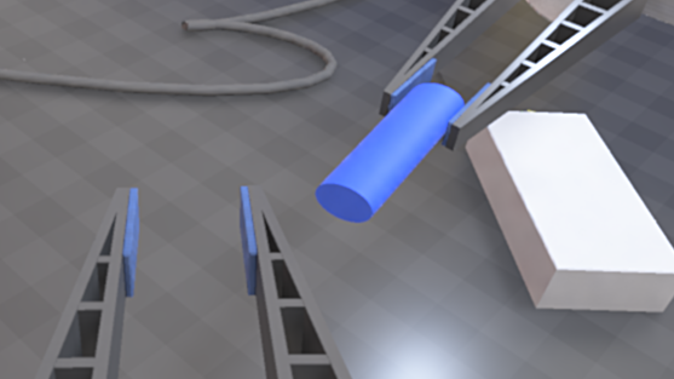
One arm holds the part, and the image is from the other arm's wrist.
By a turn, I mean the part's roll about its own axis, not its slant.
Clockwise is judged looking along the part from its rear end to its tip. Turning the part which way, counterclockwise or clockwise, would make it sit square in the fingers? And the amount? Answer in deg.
Counterclockwise, 16°

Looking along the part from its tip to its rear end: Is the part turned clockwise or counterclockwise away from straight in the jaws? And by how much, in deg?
Counterclockwise, 16°

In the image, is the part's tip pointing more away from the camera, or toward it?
Toward

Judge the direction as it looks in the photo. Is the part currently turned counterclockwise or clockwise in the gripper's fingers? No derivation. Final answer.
Counterclockwise
